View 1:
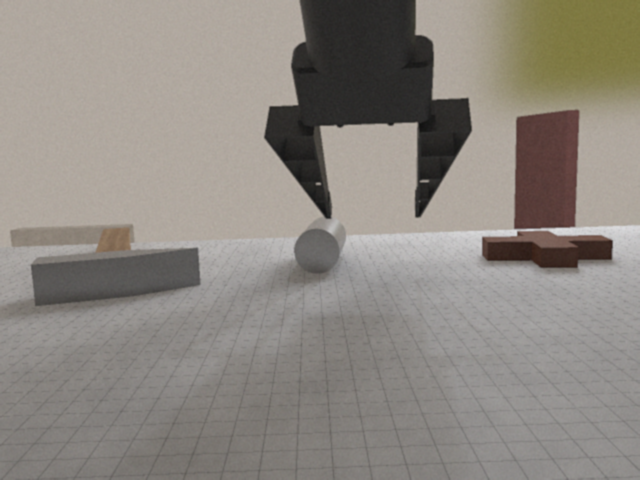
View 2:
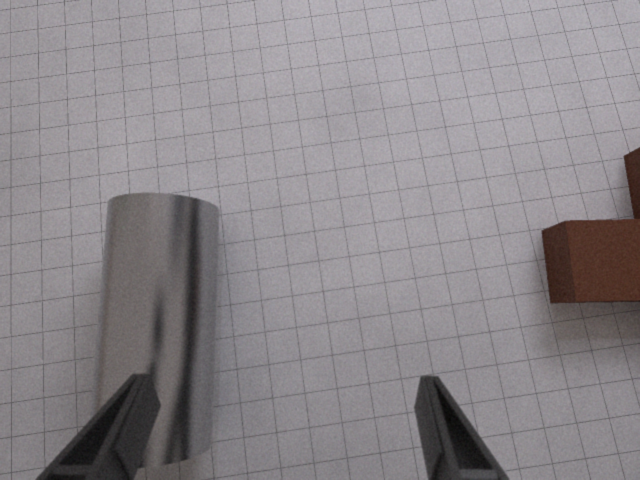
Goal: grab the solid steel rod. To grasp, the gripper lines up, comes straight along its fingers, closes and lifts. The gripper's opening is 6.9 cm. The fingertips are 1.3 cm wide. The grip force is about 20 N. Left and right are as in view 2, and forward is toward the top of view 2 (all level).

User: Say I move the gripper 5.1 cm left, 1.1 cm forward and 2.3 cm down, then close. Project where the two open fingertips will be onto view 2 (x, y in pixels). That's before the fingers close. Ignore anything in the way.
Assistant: (30, 341) and (242, 342)

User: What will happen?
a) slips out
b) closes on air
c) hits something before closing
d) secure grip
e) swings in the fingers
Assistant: d
